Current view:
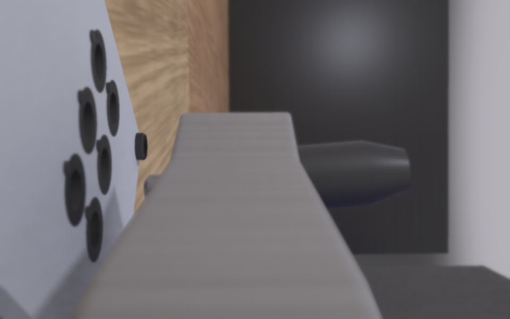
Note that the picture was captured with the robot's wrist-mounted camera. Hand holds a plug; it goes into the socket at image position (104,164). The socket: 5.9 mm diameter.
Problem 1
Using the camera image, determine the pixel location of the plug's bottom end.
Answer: [146, 190]
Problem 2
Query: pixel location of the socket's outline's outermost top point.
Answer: [104, 147]
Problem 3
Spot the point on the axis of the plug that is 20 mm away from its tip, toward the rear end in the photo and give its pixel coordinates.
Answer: [260, 181]
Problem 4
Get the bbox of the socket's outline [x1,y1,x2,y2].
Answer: [100, 147, 108, 181]
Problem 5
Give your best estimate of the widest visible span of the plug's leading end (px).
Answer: 22
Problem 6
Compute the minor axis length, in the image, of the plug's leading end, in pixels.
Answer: 5
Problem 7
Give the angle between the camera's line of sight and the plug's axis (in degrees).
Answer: 78
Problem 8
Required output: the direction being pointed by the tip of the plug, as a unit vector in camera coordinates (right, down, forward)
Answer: [-1.00, 0.08, 0.02]
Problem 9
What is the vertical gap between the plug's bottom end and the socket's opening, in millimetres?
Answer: 7.1
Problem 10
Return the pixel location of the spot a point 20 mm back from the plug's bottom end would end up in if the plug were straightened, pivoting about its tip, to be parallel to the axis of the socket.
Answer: [261, 189]
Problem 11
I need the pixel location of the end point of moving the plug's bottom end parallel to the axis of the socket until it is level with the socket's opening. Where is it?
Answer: [105, 191]
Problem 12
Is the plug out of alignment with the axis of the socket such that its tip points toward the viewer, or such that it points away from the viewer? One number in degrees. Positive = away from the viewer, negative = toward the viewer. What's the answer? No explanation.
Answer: 3
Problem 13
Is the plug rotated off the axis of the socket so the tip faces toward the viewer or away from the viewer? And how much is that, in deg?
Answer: 3 deg away
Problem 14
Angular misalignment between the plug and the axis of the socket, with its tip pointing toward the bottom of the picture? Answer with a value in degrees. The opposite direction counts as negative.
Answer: 4
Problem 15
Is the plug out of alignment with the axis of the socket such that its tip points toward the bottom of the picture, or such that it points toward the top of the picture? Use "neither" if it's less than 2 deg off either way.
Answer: down
